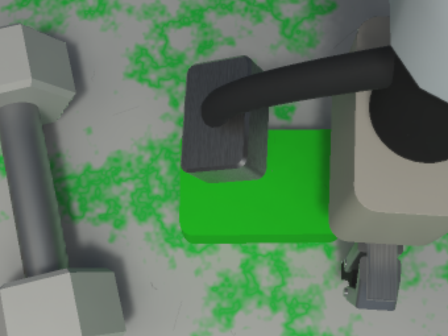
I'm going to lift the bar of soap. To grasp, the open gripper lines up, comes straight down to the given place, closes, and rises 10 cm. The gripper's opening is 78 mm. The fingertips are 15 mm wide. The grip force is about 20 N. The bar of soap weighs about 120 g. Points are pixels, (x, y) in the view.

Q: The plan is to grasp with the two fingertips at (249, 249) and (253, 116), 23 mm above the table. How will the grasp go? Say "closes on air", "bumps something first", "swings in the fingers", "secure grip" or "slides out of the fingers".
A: secure grip
